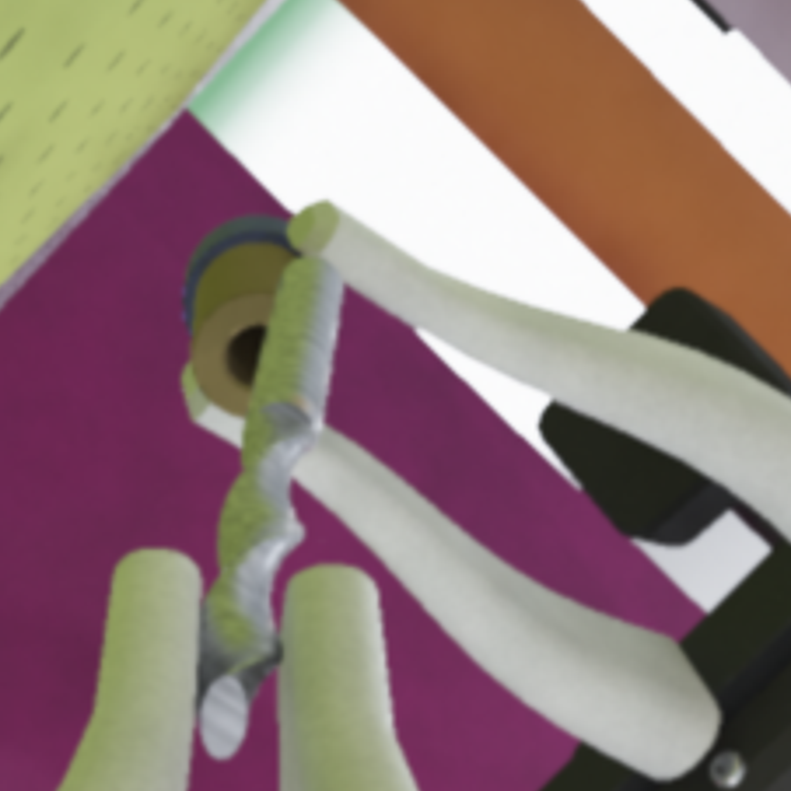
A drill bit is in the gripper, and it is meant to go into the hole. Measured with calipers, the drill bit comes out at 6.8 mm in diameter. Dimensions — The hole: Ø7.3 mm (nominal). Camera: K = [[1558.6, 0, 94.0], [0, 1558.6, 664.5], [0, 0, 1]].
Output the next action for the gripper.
Tilt the drill bit's back end 7° right and 4° closer to the camera, pivoting on its leading end. Move the drill bit 6 mm left and 8 mm farther from the camera. Then slide it straight in.

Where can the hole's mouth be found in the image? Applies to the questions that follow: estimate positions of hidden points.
(258, 357)

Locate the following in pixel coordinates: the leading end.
(310, 285)

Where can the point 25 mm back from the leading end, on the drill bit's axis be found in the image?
(291, 381)

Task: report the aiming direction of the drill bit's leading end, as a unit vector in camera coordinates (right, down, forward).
[0.18, -0.56, 0.81]

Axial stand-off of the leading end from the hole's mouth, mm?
3 mm

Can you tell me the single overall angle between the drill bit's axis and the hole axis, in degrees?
8
